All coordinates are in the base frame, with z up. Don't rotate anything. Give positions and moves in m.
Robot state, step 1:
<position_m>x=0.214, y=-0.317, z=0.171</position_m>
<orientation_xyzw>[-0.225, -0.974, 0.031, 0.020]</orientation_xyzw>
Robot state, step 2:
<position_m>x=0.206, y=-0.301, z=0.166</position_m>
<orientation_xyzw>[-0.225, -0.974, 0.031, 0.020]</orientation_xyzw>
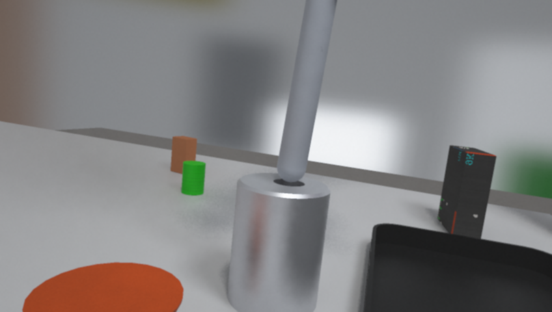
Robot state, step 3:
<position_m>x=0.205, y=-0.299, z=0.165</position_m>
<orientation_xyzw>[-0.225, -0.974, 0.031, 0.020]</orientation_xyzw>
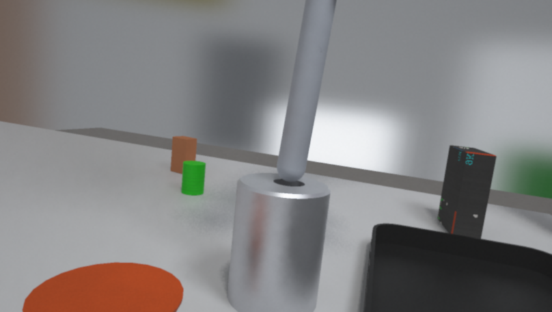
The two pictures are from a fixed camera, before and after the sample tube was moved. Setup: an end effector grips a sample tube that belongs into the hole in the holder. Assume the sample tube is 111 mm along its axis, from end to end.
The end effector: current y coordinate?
-0.299 m

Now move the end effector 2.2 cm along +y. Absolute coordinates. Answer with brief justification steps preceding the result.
Now at x=0.205, y=-0.299, z=0.165
Move by x=0.000, y=0.022, z=0.000
x: 0.205 + 0.000 = 0.205
y: -0.299 + 0.022 = -0.277
z: 0.165 + 0.000 = 0.165
Final answer: x=0.205, y=-0.277, z=0.165
